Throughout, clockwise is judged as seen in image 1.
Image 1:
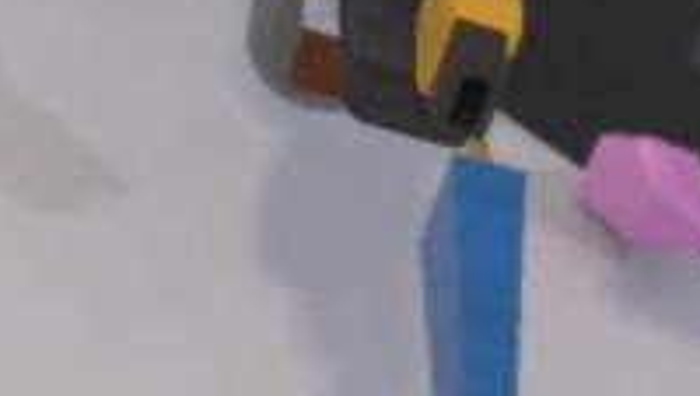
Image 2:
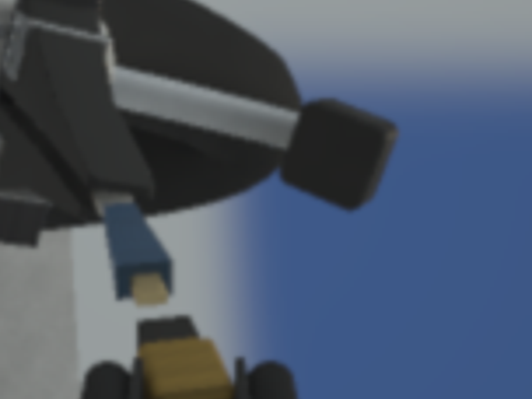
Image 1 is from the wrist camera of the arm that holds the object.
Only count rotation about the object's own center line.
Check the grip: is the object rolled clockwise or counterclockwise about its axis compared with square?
clockwise
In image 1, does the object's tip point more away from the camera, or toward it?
away
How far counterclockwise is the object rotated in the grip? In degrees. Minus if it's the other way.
-16.9
